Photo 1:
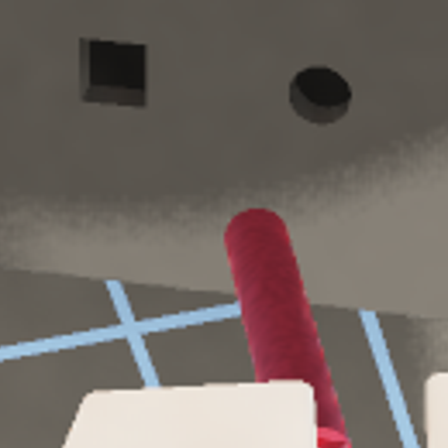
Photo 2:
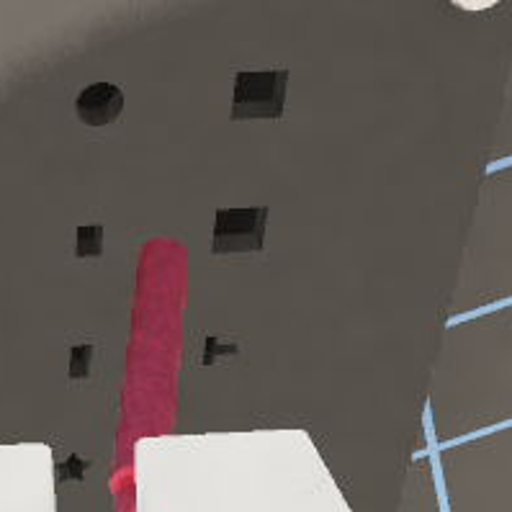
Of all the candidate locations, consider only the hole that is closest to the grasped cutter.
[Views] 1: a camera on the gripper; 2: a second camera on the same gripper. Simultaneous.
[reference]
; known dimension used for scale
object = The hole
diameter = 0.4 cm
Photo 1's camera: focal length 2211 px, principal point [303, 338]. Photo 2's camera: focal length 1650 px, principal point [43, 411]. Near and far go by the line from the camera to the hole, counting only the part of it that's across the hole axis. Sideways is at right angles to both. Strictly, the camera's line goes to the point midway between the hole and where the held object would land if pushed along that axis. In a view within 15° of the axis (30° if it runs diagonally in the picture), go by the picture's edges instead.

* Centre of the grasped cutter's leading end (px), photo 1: [255, 233]
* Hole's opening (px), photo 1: [319, 95]
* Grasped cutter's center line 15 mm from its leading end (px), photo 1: [291, 370]
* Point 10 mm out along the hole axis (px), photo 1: [292, 164]
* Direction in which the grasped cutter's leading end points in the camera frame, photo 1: [-0.14, -0.49, 0.86]
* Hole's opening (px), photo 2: [99, 104]
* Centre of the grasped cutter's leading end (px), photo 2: [163, 254]
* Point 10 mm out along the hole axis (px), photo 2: [127, 173]
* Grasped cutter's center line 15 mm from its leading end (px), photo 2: [148, 396]
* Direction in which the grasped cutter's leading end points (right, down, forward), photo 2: [0.12, -0.67, 0.73]
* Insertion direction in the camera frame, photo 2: [-0.18, -0.65, 0.74]
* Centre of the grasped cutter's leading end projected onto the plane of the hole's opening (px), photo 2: [104, 109]
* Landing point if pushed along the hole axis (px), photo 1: [313, 87]
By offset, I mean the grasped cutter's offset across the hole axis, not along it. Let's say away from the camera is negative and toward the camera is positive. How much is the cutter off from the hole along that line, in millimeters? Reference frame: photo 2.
-0.6 mm
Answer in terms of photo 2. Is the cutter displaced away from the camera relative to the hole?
Yes
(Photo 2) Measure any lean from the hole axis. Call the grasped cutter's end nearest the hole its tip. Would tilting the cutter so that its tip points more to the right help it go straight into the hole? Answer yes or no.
no
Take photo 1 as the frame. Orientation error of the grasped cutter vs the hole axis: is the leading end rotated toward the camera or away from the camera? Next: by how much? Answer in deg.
Away, 7 degrees
